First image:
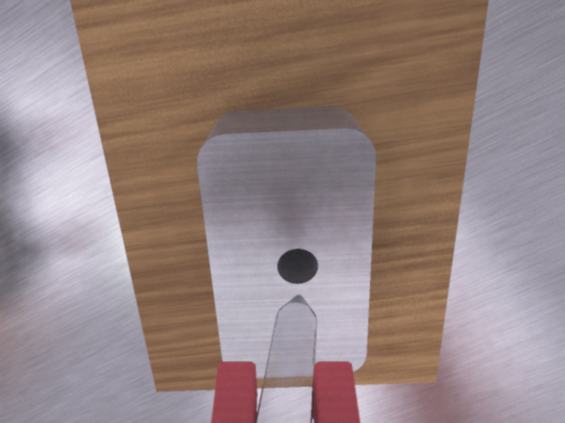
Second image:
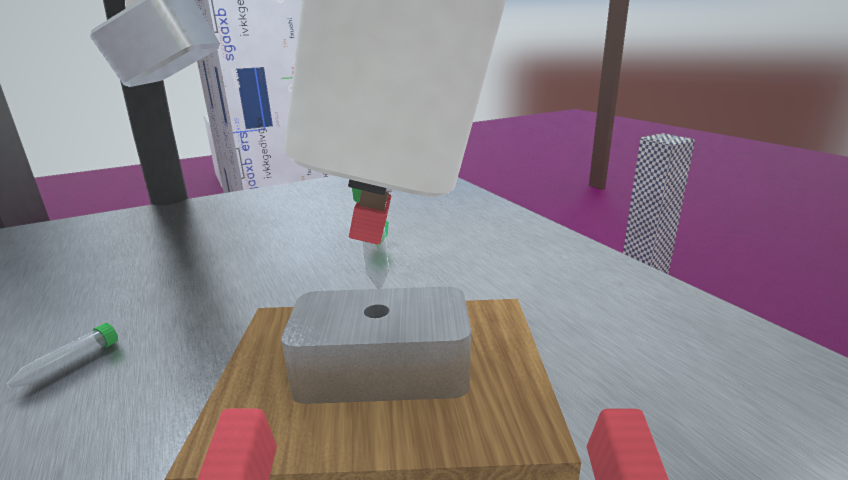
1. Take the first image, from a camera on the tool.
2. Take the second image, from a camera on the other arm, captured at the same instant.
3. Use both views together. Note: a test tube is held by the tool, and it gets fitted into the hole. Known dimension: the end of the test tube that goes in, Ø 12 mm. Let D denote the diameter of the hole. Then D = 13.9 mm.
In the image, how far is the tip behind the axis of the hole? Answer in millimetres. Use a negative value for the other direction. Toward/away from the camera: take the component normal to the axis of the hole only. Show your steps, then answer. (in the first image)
The first image: tip at (298, 298), hole at (297, 266)
The second image: tip at (379, 287), hole at (376, 311)
Let g be the gap along the axis, d the offset away from the first image's camera, and s the offset to the right in the first image
s ≈ -0.4 mm
In the first image it looks 9.8 mm out along the axis: 0.52 g + 0.85 d = 9.8
In the second image it looks 12.3 mm out along the axis: 0.85 g - 0.04 d + 0.52 s = 12.3
Solving: g = 14.8 mm, d = 2.5 mm
So: 2.5
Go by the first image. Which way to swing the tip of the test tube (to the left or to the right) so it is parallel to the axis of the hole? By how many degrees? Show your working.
Tip at (298, 298)
30 mm back along its center line: (290, 369)
If it were straight, that would be at (304, 371)
The difference has a component of 13.5 px to the left
At about 4.11 px/mm, that's 13.5 / 4.11 = 3.3 mm
Its tail end leans asin(3.3 / 30) = 6° that way, so its tip points to the right
So: 6° left
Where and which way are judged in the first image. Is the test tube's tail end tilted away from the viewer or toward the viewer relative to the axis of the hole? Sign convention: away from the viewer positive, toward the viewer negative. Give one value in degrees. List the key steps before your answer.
Tip at (298, 298)
30 mm back along its center line: (290, 369)
If it were straight, that would be at (304, 371)
The difference has a component of 2.4 px toward the viewer
At about 3.13 px/mm, that's 2.4 / 3.13 = 0.8 mm
Its tail end leans asin(0.8 / 30) = 2° that way, so its tip points away from the viewer
So: -2
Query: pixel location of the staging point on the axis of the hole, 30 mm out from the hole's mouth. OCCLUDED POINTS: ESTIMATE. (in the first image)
(302, 324)
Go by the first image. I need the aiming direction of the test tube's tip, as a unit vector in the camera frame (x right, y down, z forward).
[0.11, -0.39, 0.91]
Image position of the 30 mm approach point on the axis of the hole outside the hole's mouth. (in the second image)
(372, 261)
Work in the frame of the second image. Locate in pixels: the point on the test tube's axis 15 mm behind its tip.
(376, 263)
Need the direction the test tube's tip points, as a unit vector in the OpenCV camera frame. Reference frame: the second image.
[0.05, 0.86, 0.50]
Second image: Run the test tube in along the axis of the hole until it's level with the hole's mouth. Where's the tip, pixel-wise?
(381, 311)
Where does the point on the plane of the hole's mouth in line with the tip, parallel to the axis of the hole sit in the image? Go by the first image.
(297, 272)
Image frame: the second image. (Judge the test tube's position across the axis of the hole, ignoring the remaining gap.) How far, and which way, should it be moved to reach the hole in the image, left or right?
2.4 mm left
